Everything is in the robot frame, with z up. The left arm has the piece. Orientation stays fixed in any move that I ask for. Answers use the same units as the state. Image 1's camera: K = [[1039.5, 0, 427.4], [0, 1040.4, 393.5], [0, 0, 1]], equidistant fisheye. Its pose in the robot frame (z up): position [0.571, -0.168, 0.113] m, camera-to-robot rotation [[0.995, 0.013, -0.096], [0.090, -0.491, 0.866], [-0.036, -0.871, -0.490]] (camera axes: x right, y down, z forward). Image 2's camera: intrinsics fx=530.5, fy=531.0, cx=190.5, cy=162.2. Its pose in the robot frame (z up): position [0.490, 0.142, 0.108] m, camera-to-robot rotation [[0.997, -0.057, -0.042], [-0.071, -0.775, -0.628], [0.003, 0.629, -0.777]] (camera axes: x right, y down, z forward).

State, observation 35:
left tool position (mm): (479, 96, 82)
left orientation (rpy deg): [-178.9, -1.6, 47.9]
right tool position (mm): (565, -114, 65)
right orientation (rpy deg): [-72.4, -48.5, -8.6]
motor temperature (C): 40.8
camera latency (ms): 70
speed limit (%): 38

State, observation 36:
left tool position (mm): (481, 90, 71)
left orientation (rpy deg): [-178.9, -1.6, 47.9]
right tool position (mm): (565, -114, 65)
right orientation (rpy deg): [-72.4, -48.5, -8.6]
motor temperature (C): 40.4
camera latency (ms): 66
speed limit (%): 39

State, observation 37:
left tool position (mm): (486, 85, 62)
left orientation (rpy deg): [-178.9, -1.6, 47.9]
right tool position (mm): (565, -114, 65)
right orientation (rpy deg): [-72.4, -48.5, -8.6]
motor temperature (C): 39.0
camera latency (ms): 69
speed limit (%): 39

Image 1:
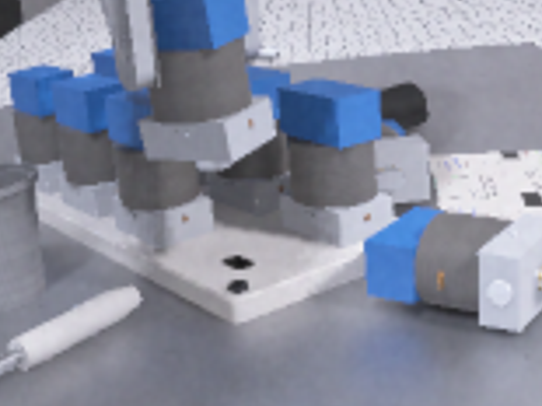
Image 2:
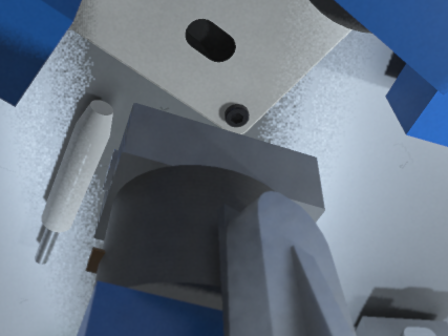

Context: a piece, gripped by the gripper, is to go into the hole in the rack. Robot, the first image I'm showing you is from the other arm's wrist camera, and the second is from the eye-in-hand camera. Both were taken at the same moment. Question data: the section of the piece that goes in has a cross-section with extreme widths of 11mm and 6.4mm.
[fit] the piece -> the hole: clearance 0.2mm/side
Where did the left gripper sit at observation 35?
(479, 96, 82)
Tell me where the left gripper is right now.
(486, 85, 62)
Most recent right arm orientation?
[-72.4, -48.5, -8.6]
